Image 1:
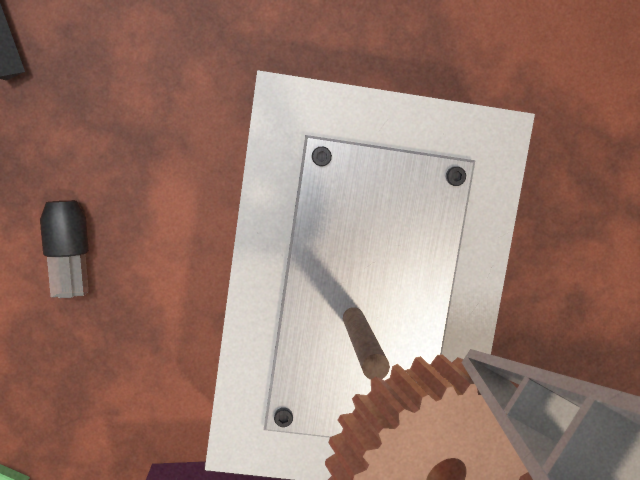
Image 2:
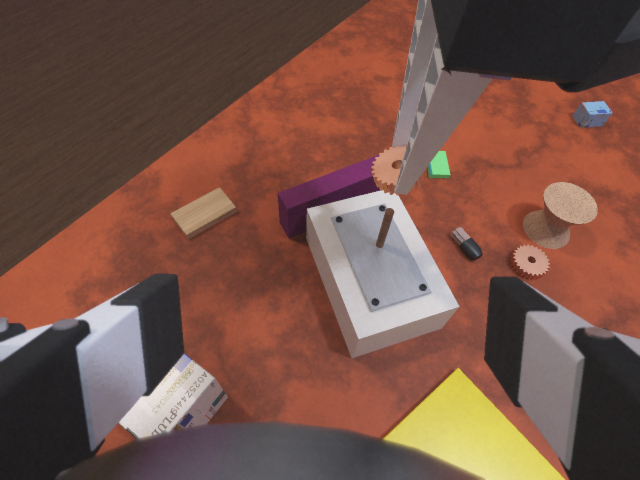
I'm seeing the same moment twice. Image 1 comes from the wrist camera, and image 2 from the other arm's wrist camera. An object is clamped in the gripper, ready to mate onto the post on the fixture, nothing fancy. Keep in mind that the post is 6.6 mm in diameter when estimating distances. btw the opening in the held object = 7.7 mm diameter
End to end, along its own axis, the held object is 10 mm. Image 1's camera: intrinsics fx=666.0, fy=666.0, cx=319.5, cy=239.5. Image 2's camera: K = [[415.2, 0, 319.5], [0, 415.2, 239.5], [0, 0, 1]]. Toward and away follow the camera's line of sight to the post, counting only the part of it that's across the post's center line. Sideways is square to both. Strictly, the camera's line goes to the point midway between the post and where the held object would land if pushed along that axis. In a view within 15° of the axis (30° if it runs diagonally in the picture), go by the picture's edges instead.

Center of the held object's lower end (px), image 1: (415, 442)
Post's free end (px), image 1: (376, 367)
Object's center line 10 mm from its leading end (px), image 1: (445, 478)
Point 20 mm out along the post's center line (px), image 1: (390, 398)
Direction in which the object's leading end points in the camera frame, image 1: [-0.36, -0.30, 0.88]
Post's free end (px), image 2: (389, 211)
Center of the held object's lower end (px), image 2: (400, 174)
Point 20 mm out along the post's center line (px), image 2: (395, 194)
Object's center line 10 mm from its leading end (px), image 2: (397, 164)
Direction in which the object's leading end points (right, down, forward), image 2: [0.31, 0.53, 0.79]
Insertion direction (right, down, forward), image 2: [-0.04, 0.53, 0.84]
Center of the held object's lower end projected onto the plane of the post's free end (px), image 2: (388, 211)
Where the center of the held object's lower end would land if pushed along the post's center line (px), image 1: (380, 367)
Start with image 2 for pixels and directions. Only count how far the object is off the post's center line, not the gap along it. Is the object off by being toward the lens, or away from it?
Toward the lens, 0.7 mm.
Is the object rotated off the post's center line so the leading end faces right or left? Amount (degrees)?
Right, 20°
